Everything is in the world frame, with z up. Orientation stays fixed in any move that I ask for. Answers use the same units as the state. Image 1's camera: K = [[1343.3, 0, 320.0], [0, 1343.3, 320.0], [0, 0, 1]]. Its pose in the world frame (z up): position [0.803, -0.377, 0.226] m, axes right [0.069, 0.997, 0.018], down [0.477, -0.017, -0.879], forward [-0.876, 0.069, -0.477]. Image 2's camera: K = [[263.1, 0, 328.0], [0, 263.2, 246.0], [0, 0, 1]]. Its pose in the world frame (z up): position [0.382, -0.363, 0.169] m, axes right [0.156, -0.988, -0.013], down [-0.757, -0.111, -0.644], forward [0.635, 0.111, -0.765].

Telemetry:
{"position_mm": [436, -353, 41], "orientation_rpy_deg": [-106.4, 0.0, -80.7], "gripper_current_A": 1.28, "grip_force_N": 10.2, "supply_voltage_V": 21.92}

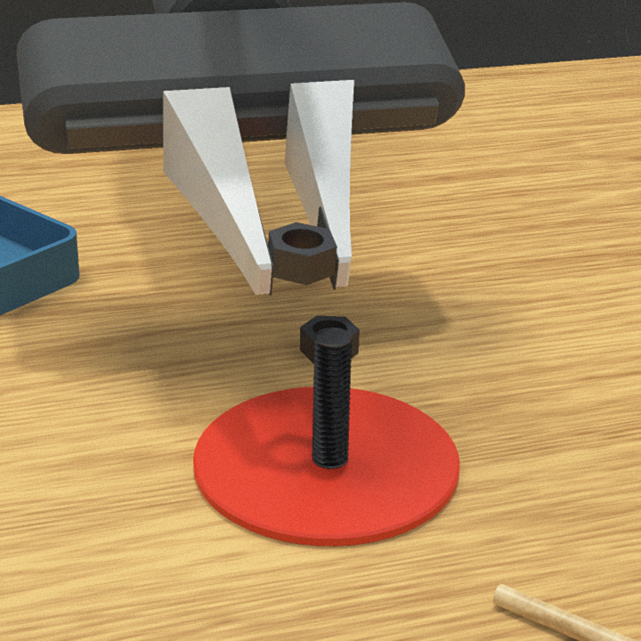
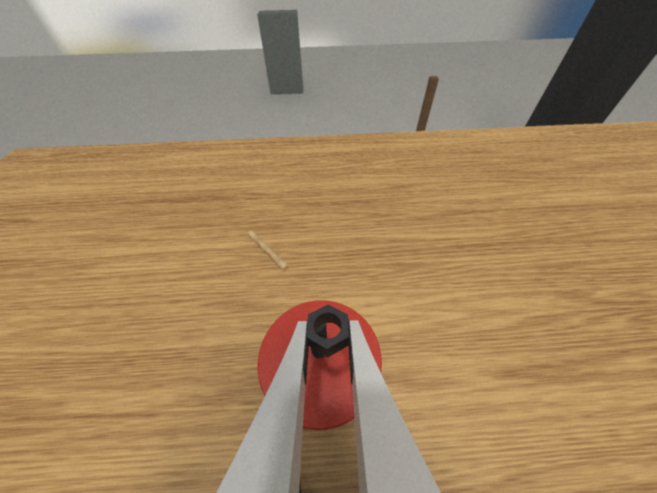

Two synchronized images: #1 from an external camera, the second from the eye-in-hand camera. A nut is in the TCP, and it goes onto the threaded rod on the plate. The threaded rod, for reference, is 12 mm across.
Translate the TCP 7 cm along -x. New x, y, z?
[366, -353, 41]
